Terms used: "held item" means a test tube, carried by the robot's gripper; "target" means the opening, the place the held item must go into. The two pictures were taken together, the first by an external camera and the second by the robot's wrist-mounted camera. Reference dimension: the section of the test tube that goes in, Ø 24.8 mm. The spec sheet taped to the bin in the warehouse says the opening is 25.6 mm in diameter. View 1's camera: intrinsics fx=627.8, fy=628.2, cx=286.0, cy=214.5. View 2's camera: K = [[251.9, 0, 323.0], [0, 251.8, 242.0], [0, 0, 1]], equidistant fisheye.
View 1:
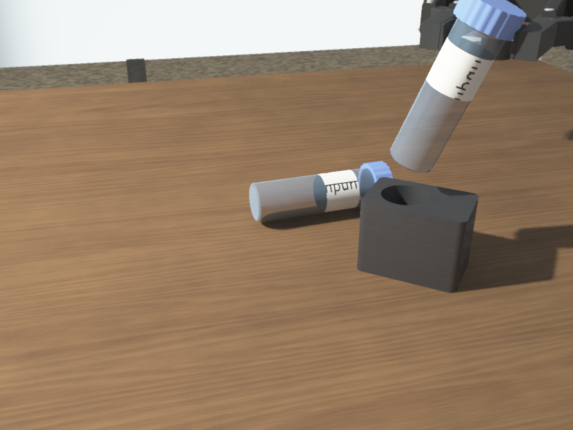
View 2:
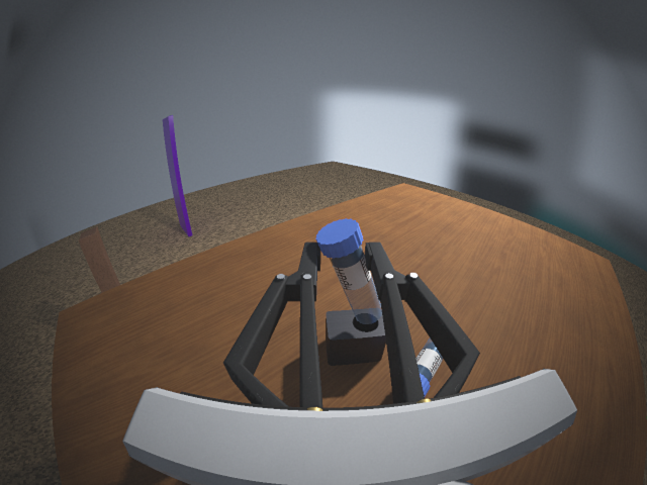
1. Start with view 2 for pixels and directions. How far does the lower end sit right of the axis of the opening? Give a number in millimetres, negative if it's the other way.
+2.1
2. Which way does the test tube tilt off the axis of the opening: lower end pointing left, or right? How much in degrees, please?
right, 19°
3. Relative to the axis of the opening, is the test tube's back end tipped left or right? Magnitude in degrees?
left, 19°
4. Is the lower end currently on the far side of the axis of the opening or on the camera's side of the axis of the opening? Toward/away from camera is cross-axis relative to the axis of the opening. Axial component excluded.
camera's side
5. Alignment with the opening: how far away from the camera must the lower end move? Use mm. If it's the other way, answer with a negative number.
+6.1
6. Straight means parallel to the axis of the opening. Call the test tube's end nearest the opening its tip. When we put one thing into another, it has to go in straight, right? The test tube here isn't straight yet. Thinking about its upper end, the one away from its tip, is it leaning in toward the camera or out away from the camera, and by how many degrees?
In toward the camera, 8 degrees.
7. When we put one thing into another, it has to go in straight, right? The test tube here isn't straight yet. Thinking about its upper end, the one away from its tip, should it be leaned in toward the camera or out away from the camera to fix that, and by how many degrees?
Out away from the camera, 8 degrees.
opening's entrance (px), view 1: (404, 194)
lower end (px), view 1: (410, 160)
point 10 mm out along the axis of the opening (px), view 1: (406, 178)
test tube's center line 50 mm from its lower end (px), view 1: (454, 78)
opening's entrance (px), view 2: (365, 322)
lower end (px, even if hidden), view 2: (369, 314)
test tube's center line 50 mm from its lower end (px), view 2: (353, 273)
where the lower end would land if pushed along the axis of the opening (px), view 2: (367, 327)
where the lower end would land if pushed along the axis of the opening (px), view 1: (407, 190)
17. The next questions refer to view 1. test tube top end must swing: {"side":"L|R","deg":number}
{"side":"L","deg":20}
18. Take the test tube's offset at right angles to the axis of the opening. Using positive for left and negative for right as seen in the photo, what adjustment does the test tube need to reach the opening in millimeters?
+1.4 mm
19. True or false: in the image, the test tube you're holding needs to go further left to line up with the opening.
True
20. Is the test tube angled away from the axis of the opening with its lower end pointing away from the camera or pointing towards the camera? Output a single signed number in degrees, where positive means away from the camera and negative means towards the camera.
+4
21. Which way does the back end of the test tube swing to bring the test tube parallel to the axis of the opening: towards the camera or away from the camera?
away
